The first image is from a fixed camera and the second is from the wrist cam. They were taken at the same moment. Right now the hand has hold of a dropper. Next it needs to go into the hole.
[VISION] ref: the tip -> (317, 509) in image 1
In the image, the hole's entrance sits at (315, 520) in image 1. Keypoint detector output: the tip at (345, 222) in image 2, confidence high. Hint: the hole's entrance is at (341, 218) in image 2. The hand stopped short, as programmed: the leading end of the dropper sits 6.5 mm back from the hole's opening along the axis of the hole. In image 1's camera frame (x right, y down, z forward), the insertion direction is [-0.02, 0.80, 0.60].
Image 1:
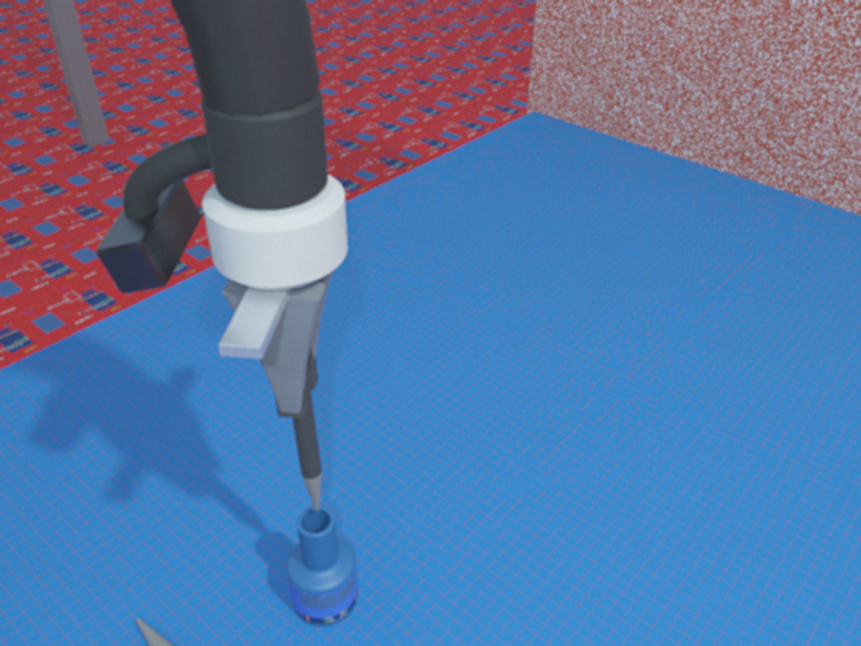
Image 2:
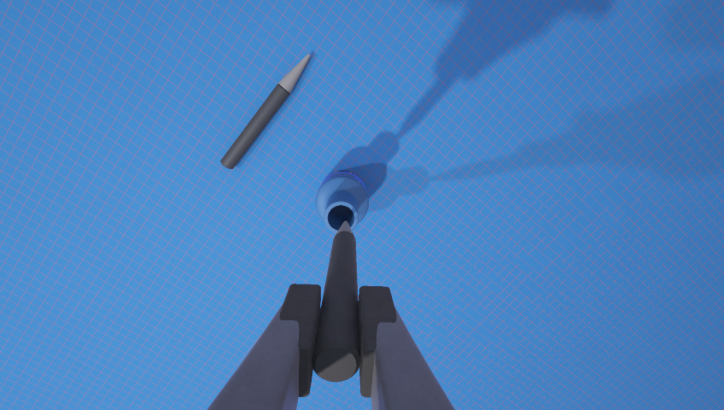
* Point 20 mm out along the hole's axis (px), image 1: (312, 497)
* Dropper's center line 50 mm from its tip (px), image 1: (308, 449)
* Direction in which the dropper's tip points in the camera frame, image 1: [0.00, 0.79, 0.61]
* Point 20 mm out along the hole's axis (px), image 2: (340, 228)
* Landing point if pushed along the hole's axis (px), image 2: (345, 219)
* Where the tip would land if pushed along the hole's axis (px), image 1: (318, 516)
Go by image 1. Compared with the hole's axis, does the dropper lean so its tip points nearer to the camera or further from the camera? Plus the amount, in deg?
Further, 1 degree
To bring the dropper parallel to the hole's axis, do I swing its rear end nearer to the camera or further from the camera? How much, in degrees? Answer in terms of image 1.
Further, 1 degree
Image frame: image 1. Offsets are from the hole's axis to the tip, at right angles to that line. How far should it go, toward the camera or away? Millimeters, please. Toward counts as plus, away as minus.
+2.6 mm
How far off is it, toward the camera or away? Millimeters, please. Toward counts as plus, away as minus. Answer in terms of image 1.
-2.6 mm
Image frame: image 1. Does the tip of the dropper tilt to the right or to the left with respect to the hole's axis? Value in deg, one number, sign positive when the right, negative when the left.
1
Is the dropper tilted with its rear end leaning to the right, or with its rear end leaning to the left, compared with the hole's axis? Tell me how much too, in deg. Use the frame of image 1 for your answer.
Left, 1 degree
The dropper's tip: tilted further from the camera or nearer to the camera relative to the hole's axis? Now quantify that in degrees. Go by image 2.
Further, 1 degree
